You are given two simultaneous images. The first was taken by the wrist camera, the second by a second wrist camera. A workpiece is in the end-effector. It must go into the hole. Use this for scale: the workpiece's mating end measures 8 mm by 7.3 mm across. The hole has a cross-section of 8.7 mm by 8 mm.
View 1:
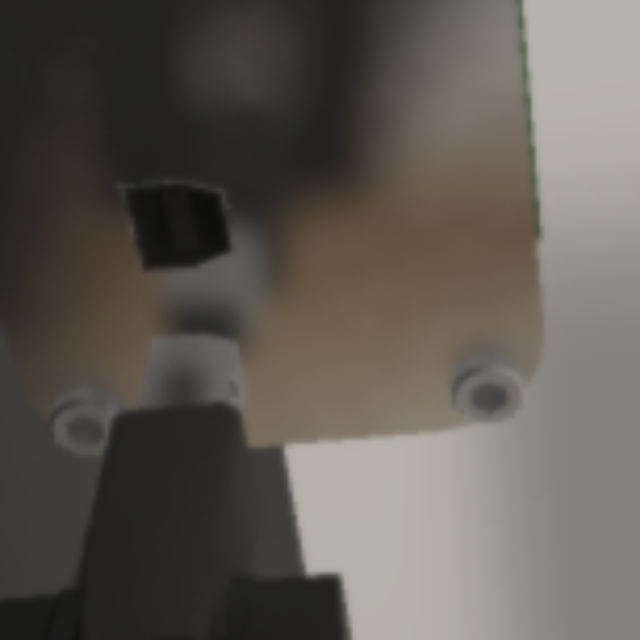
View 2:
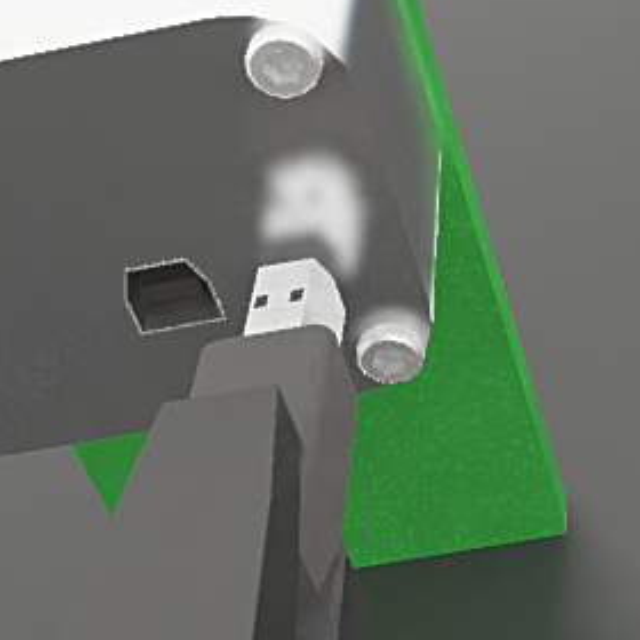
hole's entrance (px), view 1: (180, 226)
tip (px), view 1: (201, 367)
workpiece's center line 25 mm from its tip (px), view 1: (169, 577)
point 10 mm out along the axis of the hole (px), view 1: (165, 297)
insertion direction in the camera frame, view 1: [-0.02, -0.54, 0.84]
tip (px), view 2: (297, 289)
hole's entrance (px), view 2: (169, 295)
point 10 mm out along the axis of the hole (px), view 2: (150, 363)
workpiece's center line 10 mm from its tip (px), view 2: (284, 357)
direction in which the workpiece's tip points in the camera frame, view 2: [-0.01, -0.53, 0.85]
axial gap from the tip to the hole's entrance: 2.3 mm
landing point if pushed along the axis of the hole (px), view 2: (299, 274)
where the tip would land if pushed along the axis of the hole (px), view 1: (204, 351)
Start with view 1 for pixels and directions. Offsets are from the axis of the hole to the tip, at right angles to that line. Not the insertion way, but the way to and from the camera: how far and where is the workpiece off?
13.1 mm too far from the camera
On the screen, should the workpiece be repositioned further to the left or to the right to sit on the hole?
It should be repositioned further to the left.
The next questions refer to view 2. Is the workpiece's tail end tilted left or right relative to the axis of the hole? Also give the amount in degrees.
left, 1 deg
